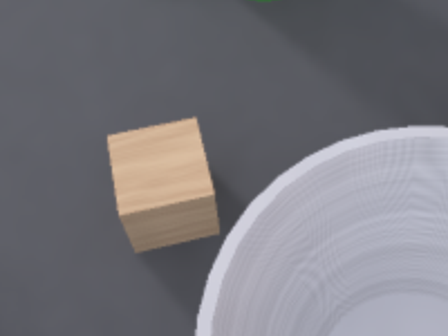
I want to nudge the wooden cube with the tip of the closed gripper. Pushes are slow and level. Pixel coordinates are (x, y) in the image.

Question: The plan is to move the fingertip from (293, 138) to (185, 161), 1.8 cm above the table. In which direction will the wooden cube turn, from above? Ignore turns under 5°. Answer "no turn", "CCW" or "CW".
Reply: CCW
